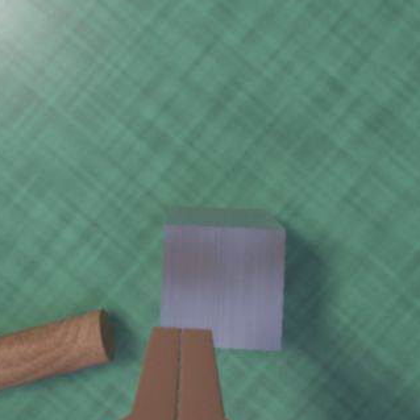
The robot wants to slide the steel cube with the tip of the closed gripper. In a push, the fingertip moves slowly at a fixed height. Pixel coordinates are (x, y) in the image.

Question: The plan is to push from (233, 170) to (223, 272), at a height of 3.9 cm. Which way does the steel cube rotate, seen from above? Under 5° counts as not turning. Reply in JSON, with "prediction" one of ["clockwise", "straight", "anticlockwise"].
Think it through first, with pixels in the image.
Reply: In the image, it goes mostly down.
The center of mass is at (218, 269). Projected to the push's height, it's at (221, 283).
The push's line passes through the center of mass.
Pushing down, through the center of mass, slides it with almost no turn.
Answer: {"prediction": "straight"}
